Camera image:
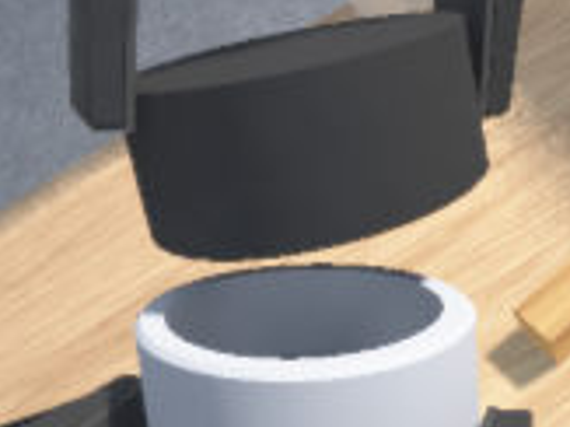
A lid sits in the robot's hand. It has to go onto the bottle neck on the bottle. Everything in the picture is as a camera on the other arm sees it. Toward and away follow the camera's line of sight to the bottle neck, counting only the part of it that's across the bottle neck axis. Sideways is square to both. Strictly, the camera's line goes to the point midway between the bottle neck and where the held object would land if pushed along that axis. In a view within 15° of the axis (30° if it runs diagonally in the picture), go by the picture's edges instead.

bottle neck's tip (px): [303, 307]
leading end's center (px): [319, 194]
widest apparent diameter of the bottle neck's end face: 328 px
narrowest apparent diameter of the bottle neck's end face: 105 px
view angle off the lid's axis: 74.8 deg
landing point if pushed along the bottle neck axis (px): [323, 272]

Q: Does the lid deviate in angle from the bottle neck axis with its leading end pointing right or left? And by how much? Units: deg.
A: 10.6 deg right

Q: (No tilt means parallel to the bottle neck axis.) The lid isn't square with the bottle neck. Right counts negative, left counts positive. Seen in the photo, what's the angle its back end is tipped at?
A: 10.6°

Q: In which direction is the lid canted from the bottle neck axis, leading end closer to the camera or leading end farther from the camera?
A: farther

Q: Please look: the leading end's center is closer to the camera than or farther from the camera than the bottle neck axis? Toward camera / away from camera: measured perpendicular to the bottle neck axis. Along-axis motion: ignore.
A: farther

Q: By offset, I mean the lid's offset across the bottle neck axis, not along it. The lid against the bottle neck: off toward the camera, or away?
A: away
